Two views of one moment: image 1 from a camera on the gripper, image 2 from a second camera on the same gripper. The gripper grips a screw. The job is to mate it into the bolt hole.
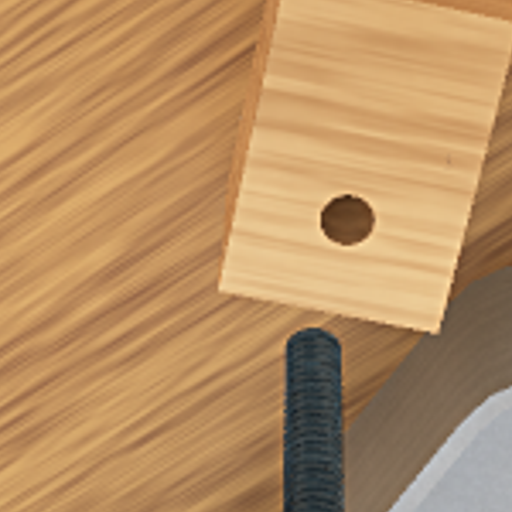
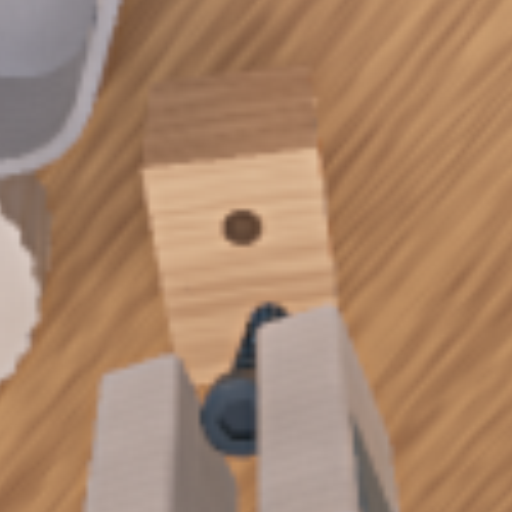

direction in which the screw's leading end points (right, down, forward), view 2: [0.05, -0.19, 0.98]
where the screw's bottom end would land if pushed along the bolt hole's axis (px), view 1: [312, 226]
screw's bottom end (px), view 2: [269, 322]
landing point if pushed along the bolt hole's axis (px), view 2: [266, 215]
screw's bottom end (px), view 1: [313, 346]
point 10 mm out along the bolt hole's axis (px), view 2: [242, 259]
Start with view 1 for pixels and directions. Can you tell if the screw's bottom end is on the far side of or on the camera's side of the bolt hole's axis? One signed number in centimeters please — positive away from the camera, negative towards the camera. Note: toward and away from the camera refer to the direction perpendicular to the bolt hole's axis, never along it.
0.1
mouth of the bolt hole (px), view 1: [347, 220]
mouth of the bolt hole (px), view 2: [242, 227]
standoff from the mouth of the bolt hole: 3.2 cm
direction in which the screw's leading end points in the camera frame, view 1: [-0.04, -0.69, 0.73]
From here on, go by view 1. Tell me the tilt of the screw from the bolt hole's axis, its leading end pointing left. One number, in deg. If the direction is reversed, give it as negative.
0
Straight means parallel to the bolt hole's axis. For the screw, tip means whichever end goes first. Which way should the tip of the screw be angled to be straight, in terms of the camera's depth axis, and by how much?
Away from the camera, 17°
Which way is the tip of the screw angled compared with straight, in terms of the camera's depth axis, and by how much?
Toward the camera, 17°
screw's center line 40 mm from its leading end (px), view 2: [242, 412]
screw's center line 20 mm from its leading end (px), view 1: [313, 487]
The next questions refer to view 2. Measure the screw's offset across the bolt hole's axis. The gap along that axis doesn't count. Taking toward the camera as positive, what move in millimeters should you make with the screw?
-2 mm
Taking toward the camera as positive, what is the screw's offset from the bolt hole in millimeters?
2 mm
